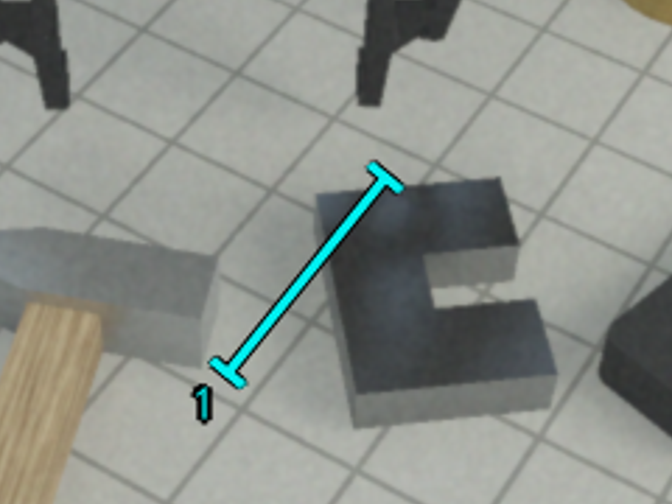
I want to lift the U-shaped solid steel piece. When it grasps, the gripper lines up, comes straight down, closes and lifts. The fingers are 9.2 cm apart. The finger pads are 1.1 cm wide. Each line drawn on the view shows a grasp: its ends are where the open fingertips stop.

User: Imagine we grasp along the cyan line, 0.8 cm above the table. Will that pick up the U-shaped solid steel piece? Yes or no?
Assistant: No
